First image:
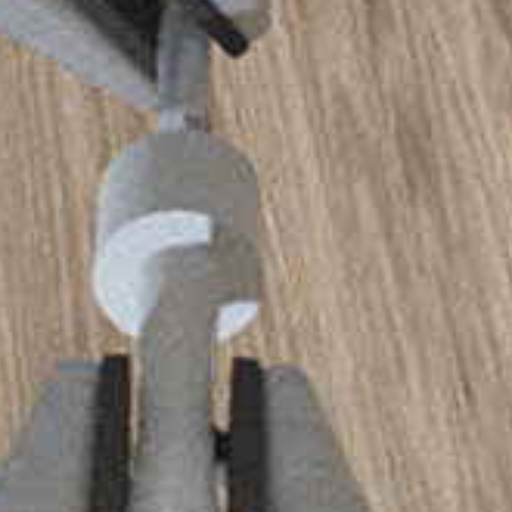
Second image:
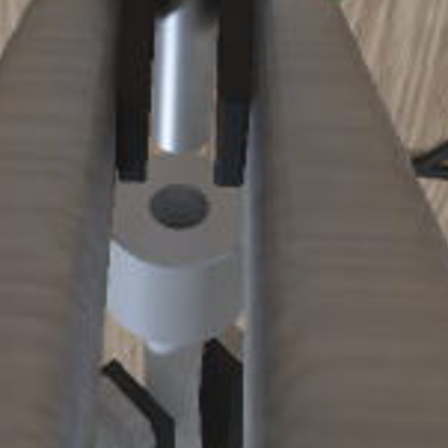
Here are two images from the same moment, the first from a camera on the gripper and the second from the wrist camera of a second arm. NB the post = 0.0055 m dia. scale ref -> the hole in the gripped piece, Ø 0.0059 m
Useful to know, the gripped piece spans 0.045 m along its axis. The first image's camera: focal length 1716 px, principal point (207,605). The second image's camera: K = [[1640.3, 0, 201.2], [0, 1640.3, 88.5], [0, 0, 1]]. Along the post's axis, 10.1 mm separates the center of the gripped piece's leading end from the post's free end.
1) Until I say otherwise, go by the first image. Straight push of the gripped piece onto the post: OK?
Yes. It's lined up and straight, so guide it straight on.
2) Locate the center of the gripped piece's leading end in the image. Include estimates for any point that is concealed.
(181,197)
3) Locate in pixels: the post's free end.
(183,133)
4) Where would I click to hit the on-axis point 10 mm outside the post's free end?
(181,196)
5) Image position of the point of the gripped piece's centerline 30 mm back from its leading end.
(175,422)
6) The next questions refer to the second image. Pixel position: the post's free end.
(182,134)
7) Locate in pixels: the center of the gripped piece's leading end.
(179,206)
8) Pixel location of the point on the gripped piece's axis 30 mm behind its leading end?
(171,385)
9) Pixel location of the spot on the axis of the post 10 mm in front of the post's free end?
(179,205)
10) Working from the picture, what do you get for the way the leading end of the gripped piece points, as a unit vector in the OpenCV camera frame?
[0.04, -0.71, -0.71]
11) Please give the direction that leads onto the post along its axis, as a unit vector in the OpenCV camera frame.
[0.04, -0.71, -0.71]
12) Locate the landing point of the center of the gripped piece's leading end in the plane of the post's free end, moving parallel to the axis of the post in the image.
(182,134)
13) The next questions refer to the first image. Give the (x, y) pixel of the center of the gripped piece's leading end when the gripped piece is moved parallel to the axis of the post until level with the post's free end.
(183,133)
